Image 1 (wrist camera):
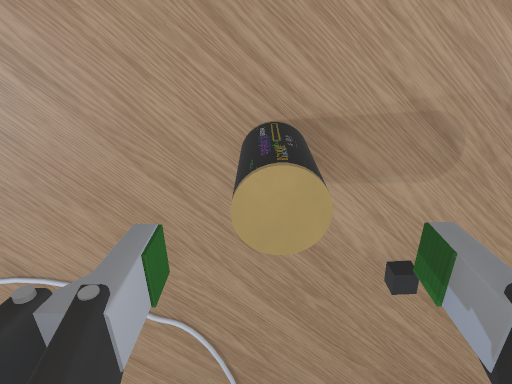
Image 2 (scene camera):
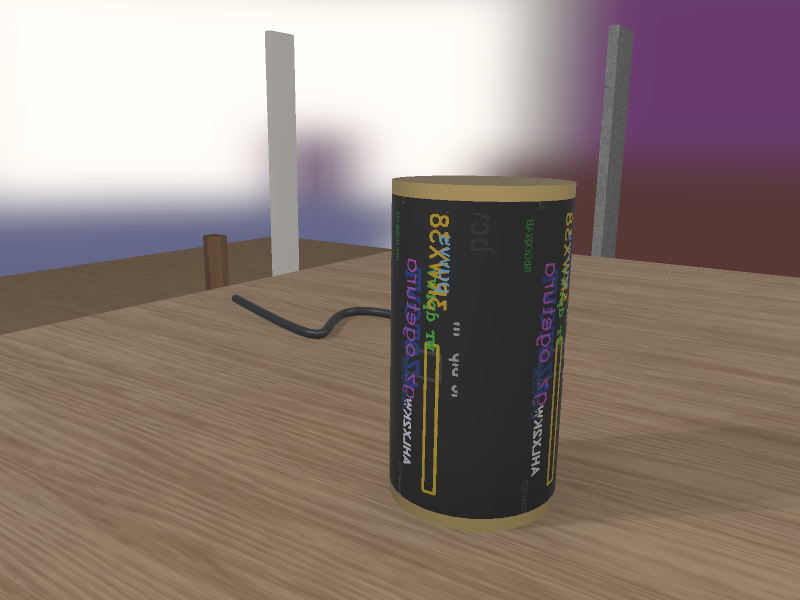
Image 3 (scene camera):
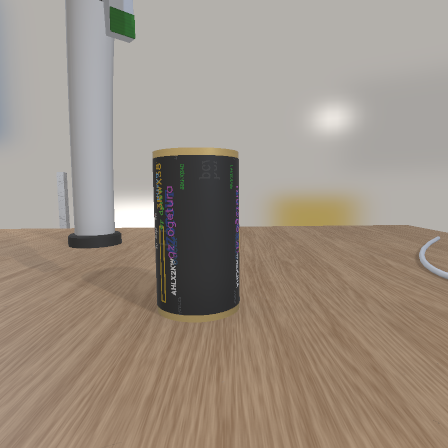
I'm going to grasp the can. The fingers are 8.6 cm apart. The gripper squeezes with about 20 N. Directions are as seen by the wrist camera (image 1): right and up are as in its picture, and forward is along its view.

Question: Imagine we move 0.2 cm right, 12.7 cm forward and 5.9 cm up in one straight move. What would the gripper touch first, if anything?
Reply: Nothing
